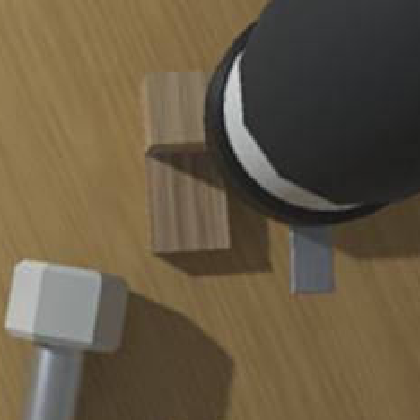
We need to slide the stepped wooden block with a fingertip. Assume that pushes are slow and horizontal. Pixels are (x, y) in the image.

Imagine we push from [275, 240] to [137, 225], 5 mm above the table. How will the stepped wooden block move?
It slides, and turns clockwise by about 55° (seen from above).
